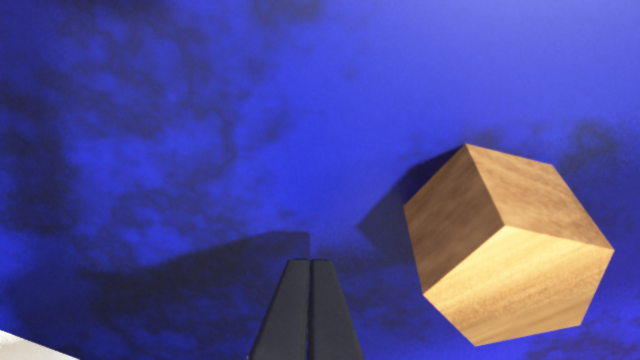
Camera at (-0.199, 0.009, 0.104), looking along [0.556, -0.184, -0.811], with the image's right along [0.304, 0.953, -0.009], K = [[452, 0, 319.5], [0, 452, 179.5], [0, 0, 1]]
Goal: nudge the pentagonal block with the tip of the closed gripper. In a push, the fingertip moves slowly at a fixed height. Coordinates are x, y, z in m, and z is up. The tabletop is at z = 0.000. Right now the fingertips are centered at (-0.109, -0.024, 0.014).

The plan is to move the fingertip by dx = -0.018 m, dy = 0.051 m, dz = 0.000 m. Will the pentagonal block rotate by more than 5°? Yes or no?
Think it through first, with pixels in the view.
The push goes from (309, 269) to (485, 175).
In the view, it goes mostly right.
The center of mass is at (496, 243). Projected to the push's height, it's at (493, 237).
The push's line passes above the center of mass.
Pushing right, above the center of mass, turns it clockwise.
Answer: Yes

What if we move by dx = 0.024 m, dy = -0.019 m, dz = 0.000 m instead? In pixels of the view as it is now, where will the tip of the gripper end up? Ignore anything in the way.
(277, 330)

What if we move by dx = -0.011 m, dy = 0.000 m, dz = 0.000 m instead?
(297, 243)

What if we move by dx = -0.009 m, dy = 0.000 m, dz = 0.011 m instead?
(296, 276)
